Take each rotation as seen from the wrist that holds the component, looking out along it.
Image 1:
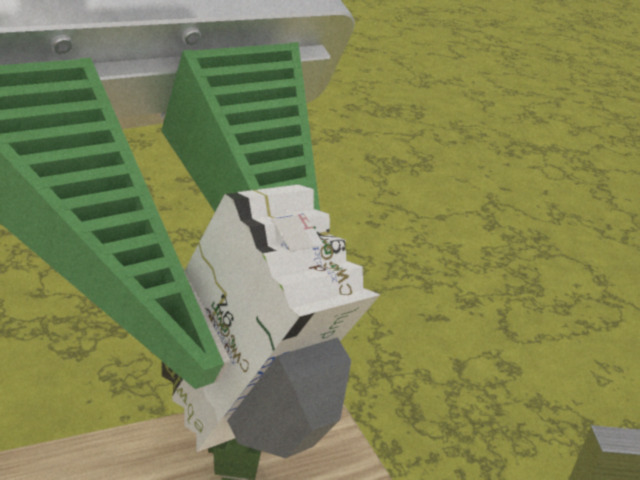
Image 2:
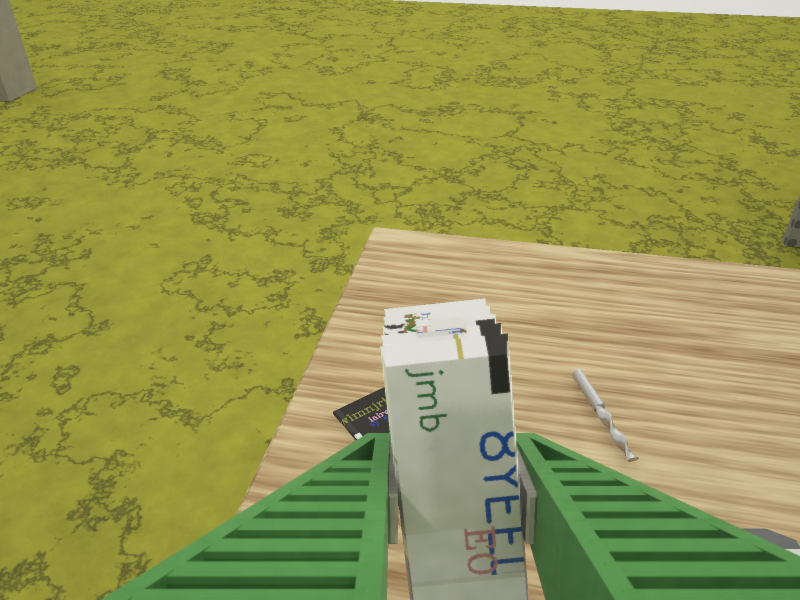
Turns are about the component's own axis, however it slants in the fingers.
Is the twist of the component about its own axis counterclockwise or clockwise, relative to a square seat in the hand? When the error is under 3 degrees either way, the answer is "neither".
Counterclockwise
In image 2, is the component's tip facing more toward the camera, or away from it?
Away
